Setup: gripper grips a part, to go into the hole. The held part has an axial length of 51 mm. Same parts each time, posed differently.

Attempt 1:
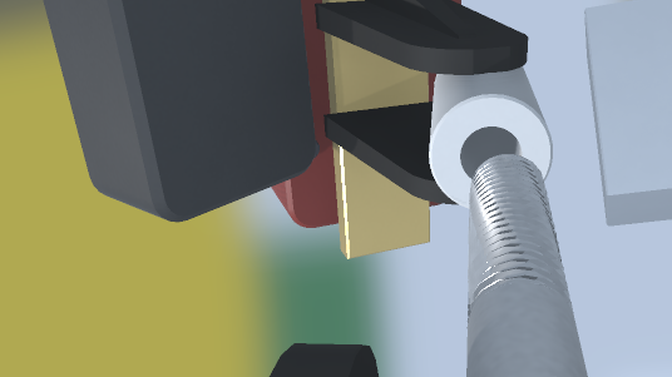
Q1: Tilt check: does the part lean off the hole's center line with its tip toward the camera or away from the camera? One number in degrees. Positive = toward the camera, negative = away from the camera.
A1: 0

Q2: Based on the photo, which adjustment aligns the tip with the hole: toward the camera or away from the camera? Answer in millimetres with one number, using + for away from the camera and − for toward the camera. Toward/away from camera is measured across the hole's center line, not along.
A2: 4

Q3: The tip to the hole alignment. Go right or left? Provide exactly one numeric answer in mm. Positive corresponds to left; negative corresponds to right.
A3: 1

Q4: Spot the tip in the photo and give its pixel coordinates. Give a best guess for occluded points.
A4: [506, 187]

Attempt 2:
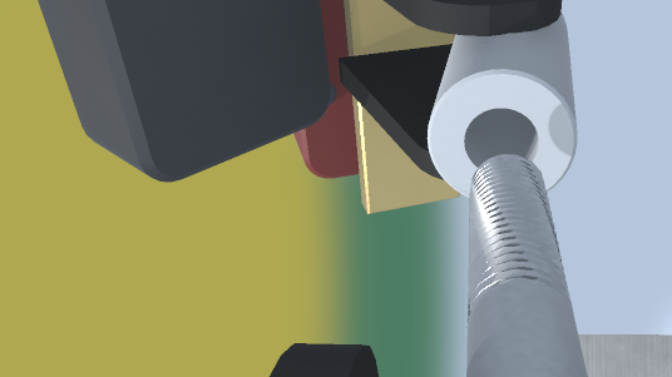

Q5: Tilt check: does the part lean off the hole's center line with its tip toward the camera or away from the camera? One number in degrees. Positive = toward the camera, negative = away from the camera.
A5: -8

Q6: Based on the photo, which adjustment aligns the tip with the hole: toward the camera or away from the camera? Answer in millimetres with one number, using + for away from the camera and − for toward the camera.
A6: -1

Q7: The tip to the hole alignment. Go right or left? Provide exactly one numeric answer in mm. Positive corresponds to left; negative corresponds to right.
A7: 1

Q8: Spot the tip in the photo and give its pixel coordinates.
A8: [506, 187]

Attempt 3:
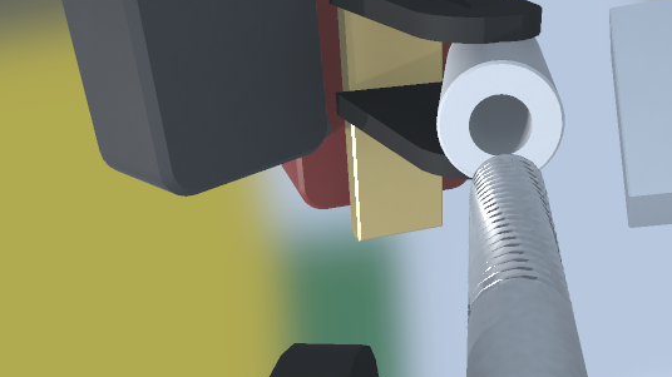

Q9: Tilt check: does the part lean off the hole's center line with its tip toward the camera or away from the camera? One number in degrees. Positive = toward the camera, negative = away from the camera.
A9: 0

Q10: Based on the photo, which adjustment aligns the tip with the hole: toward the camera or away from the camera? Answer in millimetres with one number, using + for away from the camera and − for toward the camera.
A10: 0

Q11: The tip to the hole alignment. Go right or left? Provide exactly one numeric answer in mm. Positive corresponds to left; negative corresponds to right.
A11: 0

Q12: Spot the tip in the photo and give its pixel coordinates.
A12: [506, 187]

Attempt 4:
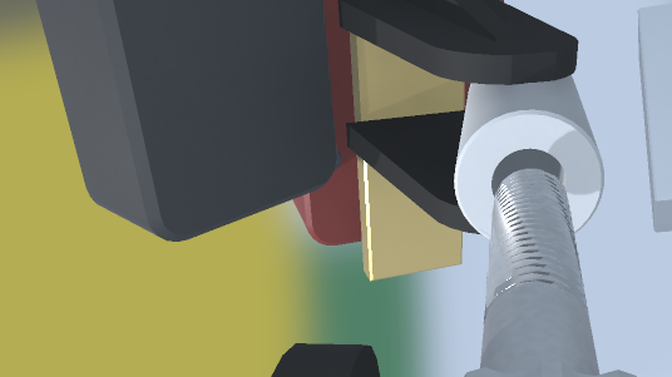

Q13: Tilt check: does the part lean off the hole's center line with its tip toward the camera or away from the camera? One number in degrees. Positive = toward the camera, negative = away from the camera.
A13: -3

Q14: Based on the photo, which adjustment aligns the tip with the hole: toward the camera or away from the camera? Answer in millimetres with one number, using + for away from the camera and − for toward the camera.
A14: 0

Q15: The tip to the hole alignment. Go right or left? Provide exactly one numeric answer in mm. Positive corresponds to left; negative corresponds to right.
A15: 0

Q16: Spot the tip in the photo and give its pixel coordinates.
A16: [530, 201]

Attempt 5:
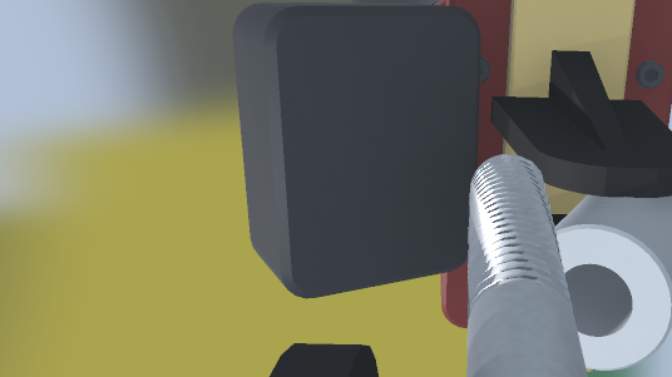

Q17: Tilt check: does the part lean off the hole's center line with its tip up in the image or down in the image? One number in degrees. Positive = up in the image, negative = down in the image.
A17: 7

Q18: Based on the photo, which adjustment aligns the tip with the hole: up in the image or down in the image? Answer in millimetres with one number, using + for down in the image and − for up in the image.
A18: 12

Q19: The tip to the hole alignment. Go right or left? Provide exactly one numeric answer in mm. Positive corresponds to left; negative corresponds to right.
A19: -10

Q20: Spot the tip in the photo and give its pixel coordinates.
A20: [506, 187]

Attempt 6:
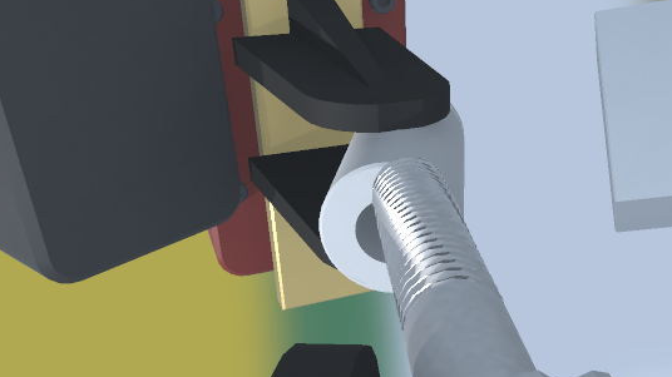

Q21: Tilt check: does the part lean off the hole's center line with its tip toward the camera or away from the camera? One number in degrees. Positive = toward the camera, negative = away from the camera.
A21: -3

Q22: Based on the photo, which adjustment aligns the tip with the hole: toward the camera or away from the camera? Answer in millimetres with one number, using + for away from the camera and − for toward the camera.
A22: 8

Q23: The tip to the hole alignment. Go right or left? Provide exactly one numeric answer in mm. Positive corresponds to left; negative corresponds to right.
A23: 1

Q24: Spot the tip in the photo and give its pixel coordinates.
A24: [408, 190]
